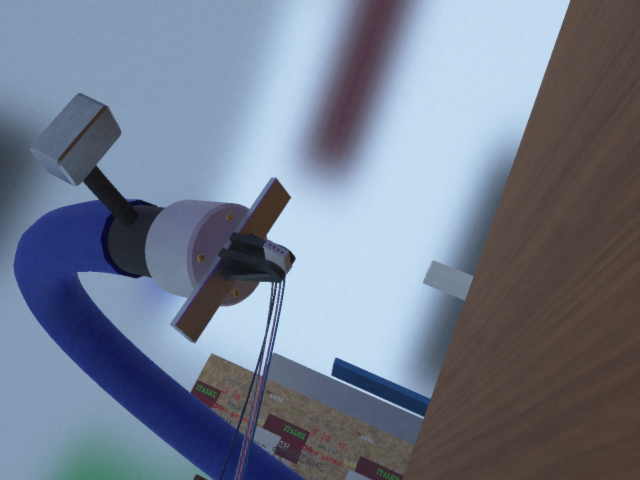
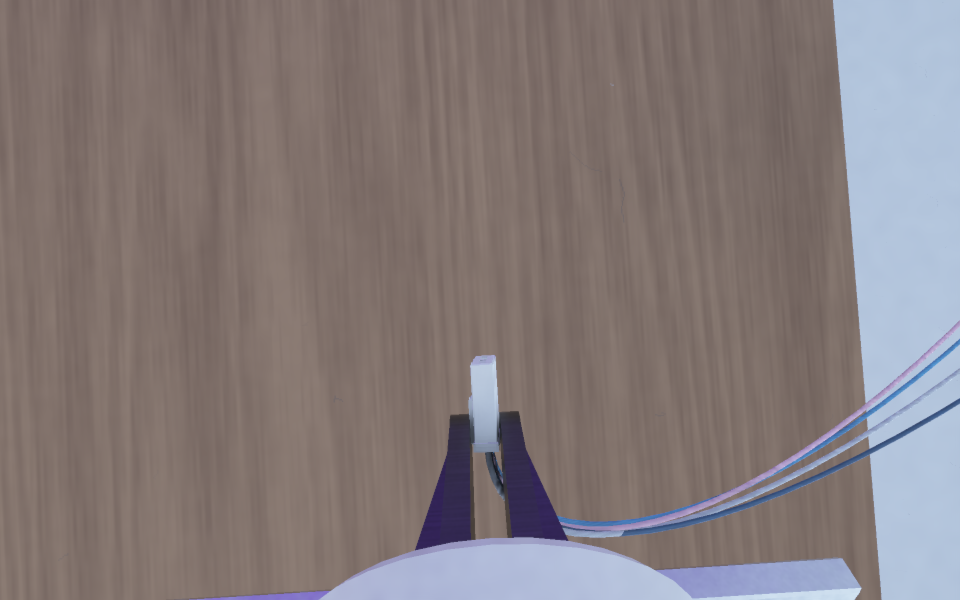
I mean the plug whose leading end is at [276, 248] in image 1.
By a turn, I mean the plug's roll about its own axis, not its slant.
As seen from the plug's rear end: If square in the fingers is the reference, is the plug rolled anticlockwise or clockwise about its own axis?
Anticlockwise

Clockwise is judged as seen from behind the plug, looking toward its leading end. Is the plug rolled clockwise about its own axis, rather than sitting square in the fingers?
No

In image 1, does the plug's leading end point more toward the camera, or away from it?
Toward

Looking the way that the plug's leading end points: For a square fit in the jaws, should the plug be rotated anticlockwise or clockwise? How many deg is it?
Clockwise, 4.3°
